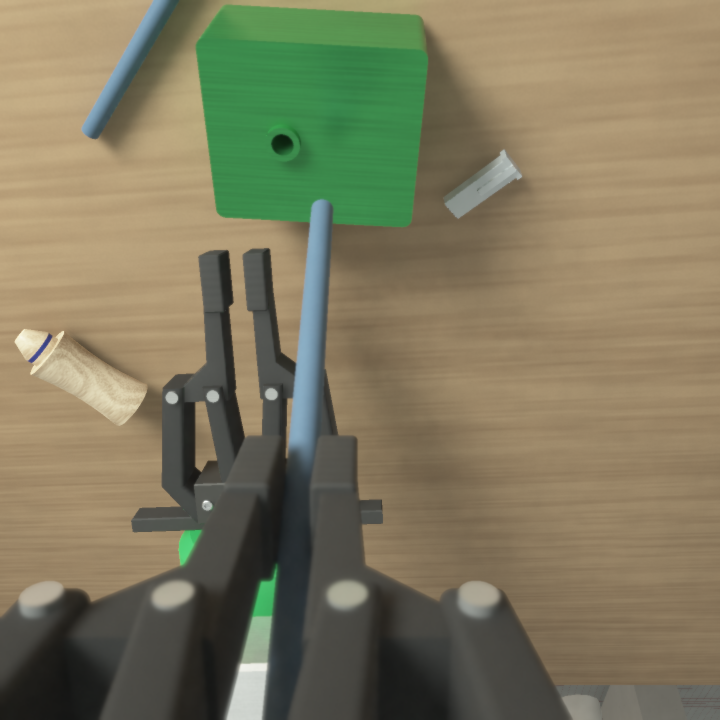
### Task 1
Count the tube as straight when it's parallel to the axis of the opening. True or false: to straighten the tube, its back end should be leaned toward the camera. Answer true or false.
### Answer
true
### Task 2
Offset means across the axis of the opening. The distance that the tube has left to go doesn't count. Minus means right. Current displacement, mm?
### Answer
-16 mm
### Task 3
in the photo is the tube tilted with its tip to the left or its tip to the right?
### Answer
left
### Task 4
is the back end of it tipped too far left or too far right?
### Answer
right
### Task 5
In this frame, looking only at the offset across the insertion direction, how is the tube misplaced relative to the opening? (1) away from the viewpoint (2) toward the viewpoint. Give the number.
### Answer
1
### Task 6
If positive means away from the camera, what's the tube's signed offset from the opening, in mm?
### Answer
+4 mm
